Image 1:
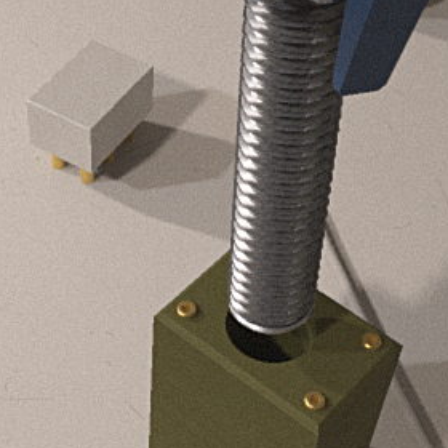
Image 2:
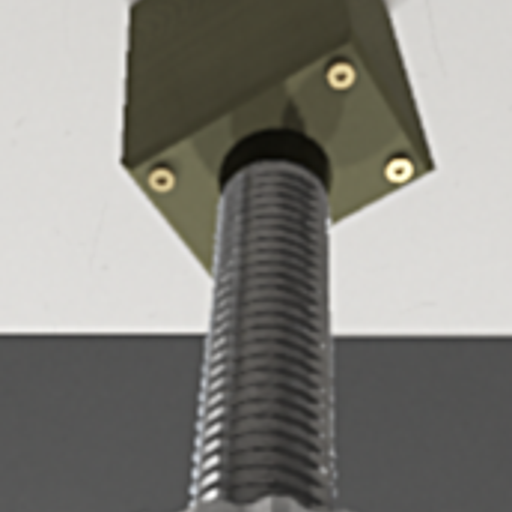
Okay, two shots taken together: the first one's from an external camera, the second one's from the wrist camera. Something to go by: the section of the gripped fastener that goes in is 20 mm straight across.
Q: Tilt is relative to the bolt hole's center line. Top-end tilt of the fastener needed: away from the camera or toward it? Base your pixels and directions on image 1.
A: The top end needs tilting 4° toward the camera.

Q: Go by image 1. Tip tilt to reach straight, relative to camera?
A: 4° away from the camera.

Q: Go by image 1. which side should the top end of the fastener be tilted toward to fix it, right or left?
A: right

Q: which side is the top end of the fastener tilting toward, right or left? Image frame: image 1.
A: left

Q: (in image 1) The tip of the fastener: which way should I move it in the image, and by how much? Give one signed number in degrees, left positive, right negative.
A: 3°

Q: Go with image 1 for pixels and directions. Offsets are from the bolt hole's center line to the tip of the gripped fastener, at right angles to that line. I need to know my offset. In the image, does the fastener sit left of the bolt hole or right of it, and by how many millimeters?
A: Left of it, 0.9 mm

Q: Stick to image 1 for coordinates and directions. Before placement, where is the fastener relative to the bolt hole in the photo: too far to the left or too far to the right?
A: It's too far to the left.

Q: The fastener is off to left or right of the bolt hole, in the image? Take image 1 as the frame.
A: Left
